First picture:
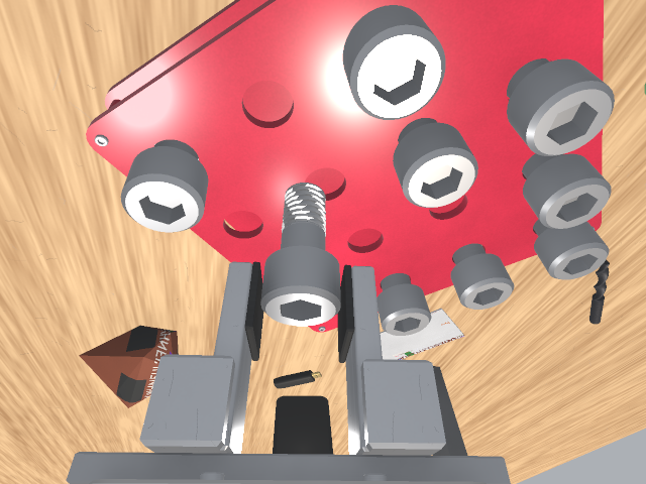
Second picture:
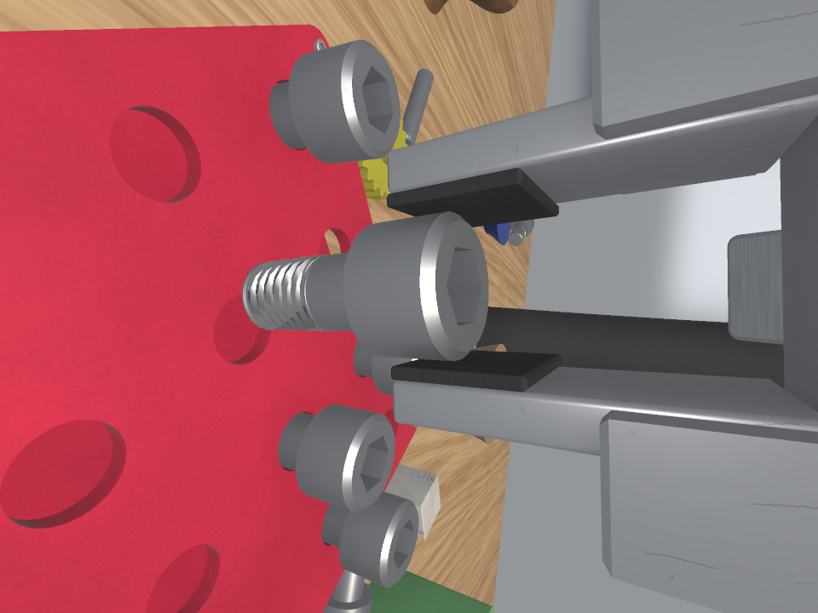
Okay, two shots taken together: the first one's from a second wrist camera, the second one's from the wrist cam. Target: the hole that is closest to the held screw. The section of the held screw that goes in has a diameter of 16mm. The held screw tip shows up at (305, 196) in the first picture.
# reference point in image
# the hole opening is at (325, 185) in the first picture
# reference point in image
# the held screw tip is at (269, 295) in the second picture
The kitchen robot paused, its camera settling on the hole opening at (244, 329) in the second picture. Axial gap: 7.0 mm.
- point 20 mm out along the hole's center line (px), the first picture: (331, 220)
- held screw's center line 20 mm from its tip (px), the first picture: (303, 237)
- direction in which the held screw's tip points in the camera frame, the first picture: [0.00, -0.80, 0.61]
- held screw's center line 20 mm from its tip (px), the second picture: (335, 292)
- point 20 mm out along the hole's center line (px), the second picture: (310, 339)
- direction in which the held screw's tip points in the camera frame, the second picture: [-0.85, 0.02, 0.53]
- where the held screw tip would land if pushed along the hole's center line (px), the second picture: (248, 293)
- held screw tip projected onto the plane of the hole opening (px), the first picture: (303, 184)
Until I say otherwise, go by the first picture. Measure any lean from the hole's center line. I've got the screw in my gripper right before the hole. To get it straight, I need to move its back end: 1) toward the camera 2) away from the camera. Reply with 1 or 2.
1
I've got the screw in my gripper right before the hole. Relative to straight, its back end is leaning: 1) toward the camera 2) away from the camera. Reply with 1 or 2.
2
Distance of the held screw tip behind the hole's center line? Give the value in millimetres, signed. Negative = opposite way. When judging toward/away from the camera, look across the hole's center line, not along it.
-2
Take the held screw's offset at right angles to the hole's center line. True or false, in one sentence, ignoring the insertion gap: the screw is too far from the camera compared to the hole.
False, it is not too far from the camera.
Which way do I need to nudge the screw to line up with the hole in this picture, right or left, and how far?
Right, 8 mm
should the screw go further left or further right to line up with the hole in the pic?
further right
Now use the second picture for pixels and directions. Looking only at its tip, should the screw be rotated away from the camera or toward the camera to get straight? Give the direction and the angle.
Toward the camera, 6°
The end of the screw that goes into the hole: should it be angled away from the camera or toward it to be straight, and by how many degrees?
Toward the camera, 6°
